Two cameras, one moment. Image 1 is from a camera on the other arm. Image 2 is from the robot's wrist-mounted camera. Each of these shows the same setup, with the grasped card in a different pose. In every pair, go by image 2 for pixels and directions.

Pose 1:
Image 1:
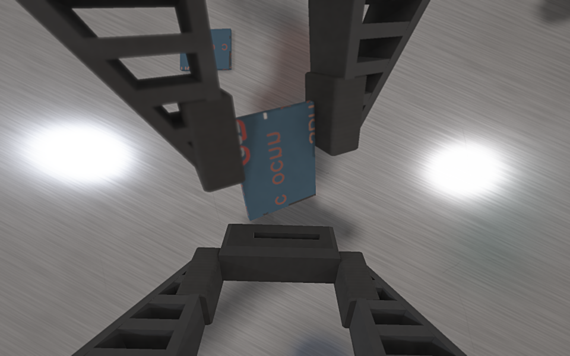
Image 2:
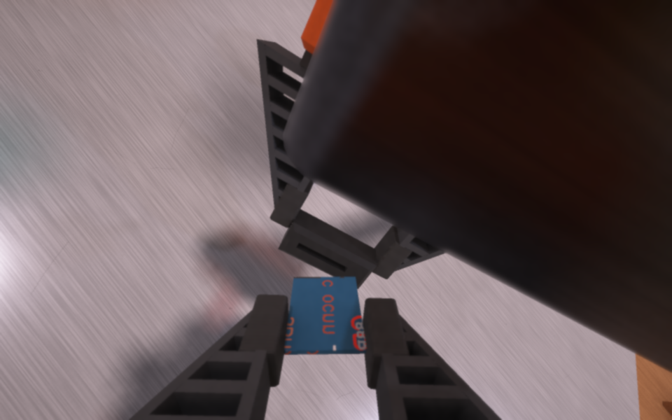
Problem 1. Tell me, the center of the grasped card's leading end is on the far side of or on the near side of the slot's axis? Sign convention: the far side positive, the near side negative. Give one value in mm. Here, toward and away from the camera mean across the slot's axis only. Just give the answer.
-2.1
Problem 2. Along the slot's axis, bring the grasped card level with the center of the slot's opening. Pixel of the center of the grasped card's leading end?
(328, 255)
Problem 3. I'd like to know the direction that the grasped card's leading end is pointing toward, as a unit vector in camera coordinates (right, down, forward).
[-0.04, -0.46, 0.89]

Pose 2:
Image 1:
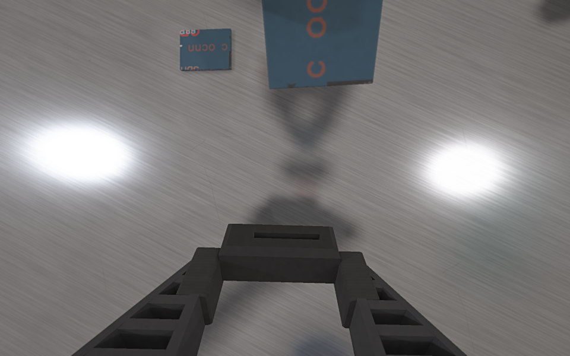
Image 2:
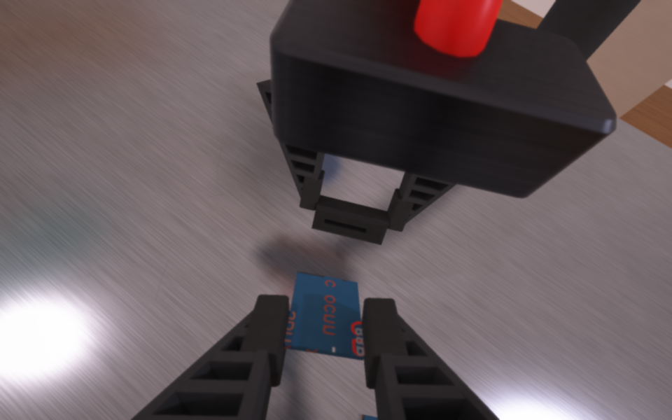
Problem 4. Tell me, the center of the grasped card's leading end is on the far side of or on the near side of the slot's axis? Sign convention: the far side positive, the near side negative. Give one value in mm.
-6.9
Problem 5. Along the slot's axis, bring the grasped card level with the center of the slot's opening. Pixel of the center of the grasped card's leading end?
(338, 214)
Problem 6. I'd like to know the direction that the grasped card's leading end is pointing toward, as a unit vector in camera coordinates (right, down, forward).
[0.00, -0.47, 0.89]

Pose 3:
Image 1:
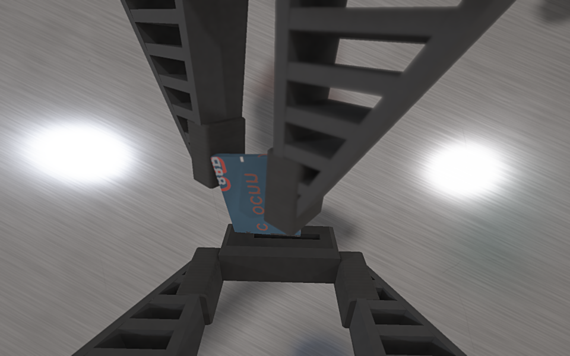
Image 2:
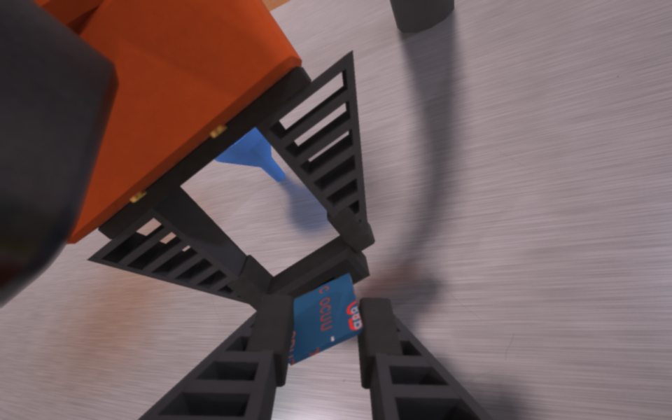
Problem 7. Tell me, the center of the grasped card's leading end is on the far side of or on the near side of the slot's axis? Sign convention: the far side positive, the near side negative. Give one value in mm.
-6.0
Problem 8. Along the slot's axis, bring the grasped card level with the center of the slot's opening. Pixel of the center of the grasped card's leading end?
(322, 282)
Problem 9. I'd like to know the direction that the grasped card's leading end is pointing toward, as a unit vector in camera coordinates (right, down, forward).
[-0.08, -0.27, 0.96]

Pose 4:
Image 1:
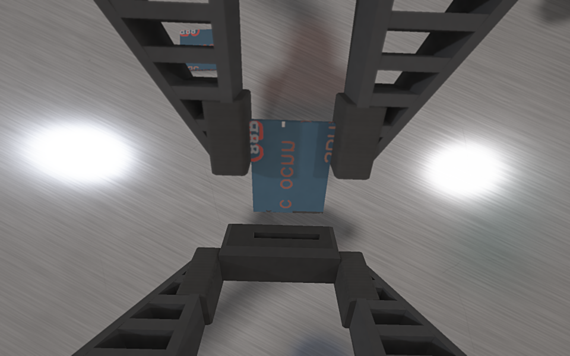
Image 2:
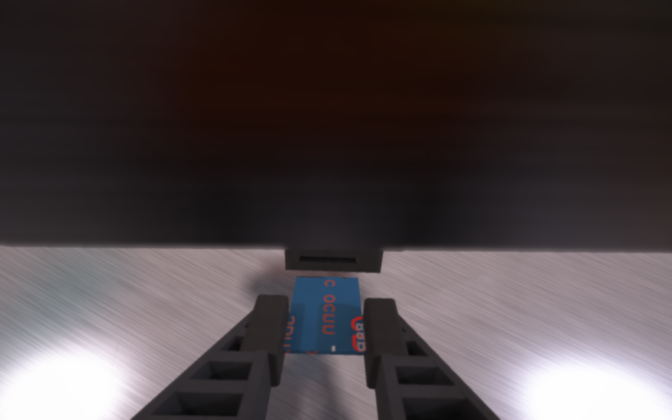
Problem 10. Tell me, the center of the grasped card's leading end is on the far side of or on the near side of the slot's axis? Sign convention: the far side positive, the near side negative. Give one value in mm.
0.0
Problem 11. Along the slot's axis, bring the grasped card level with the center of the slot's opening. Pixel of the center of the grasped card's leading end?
(328, 259)
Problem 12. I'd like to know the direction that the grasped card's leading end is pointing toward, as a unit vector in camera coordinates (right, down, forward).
[0.00, -0.47, 0.89]
